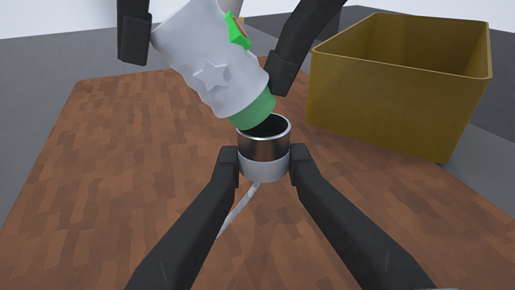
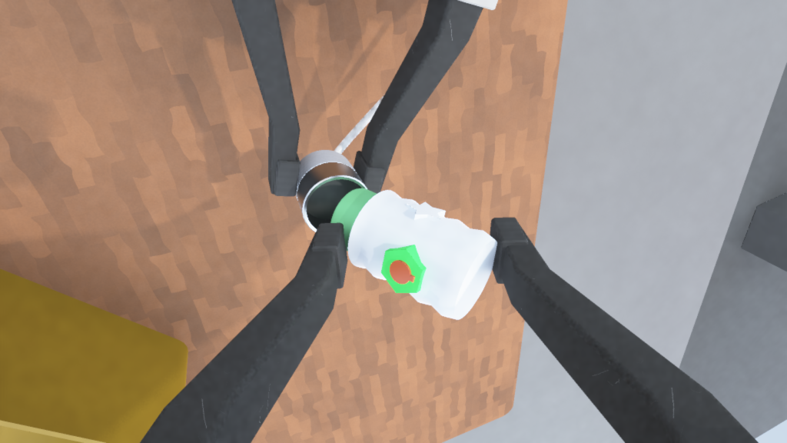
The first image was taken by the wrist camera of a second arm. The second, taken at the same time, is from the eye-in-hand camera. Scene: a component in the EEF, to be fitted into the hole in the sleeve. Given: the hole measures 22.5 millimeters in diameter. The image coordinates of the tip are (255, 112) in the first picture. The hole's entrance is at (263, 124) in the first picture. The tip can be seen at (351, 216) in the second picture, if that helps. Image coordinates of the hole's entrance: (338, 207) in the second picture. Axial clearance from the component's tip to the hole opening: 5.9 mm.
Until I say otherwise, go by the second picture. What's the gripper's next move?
Tilt the component's back end 29° to the left and 17° toward the viewer, pivoting on its tip. Shift the component 3 mm to the left and 2 mm toward the viewer. Then guide it straight in.
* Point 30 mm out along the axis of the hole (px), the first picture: (262, 56)
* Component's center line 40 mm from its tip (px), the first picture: (193, 34)
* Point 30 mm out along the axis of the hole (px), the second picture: (362, 256)
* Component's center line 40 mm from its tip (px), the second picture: (450, 266)
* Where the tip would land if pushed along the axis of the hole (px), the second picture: (346, 208)
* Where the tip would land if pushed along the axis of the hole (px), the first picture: (255, 124)
